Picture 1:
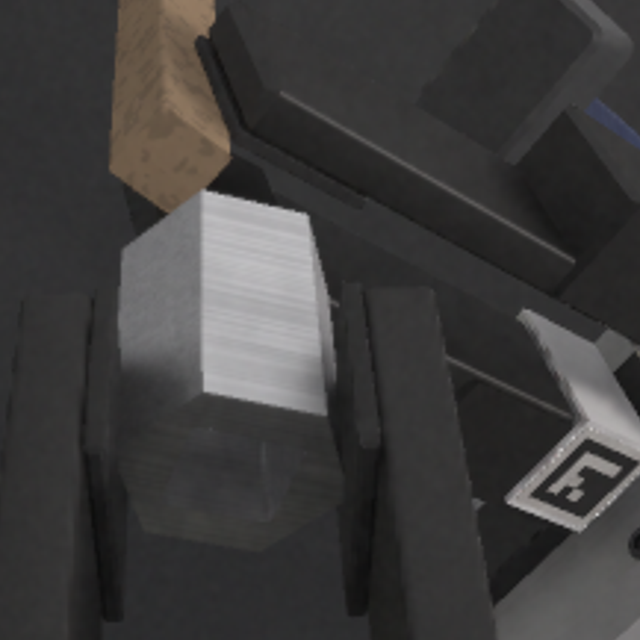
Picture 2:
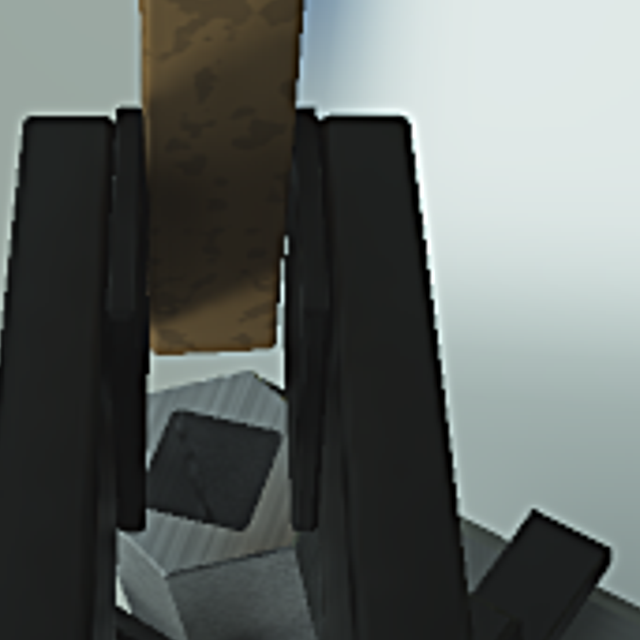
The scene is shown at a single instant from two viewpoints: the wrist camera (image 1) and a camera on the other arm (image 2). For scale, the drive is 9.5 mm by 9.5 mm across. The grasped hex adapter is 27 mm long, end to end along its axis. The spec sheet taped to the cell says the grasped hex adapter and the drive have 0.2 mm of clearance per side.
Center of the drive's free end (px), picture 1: (170,163)
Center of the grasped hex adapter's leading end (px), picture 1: (226,271)
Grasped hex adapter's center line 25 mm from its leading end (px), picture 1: (232,461)
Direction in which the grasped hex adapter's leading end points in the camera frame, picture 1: [-0.03, -0.54, 0.84]
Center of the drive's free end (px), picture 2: (209,299)
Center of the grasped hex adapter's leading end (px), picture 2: (209,469)
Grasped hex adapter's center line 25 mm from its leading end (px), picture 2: (249,605)
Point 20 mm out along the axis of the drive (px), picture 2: (206,421)
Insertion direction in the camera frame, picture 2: [0.02, -0.70, -0.71]
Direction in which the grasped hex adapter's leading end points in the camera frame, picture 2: [-0.14, -0.75, -0.65]
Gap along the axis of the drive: 16.0 mm
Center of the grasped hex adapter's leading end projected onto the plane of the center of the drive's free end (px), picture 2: (212,374)
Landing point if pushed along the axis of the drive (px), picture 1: (219,196)
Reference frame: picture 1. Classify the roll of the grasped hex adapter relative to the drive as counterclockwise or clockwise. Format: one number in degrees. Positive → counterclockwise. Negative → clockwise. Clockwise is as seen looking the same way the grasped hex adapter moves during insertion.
24
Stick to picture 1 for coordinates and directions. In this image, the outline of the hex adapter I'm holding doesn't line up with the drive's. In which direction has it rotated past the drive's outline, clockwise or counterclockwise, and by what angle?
Counterclockwise, 24°.
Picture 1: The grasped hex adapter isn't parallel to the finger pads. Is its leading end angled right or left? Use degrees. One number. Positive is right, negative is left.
0
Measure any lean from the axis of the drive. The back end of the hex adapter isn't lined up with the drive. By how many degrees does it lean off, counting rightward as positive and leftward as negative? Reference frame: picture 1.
-2°
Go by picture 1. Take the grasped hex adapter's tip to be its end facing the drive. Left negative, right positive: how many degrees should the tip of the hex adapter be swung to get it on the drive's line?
-2°
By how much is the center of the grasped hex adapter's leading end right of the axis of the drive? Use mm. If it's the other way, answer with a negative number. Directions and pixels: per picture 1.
5.0
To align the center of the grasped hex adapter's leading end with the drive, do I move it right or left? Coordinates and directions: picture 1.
Left
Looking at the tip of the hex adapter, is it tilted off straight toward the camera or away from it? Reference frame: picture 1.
Toward
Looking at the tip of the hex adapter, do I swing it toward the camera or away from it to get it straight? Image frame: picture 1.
Away
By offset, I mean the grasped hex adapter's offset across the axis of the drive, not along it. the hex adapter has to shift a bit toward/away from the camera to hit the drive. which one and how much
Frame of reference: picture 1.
toward, 4.3 mm
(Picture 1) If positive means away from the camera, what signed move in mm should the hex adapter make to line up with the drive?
-4.3 mm
